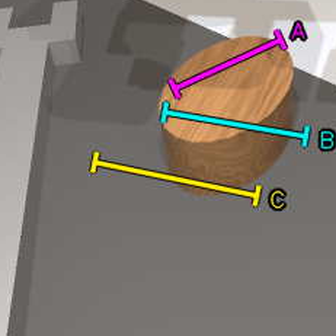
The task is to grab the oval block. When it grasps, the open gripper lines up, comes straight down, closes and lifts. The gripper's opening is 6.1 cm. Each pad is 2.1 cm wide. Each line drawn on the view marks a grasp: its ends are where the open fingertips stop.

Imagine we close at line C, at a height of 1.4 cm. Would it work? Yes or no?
No
